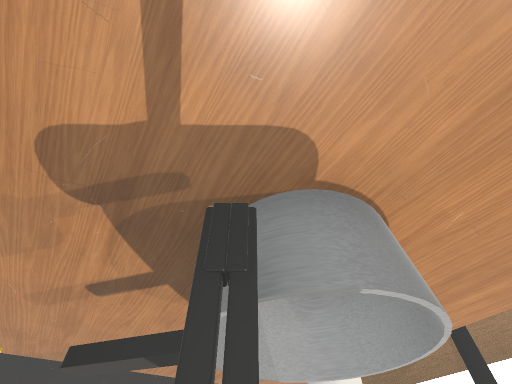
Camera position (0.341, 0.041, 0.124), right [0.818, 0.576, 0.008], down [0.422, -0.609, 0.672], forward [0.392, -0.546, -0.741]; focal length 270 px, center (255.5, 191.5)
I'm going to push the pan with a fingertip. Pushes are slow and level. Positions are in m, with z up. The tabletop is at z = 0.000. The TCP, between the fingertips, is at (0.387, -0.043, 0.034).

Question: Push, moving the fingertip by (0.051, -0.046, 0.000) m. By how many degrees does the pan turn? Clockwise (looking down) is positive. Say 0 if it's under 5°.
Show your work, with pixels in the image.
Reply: The push goes from (231, 211) to (261, 283).
In the image, it goes mostly down.
The center of mass is at (296, 283). Projected to the push's height, it's at (298, 292).
The push's line passes left of the center of mass.
Pushing down, left of the center of mass, turns it counterclockwise.
Answer: -10

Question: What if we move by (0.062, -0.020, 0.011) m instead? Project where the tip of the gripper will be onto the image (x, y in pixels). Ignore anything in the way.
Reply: (304, 286)

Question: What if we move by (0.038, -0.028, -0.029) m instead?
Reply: (260, 225)
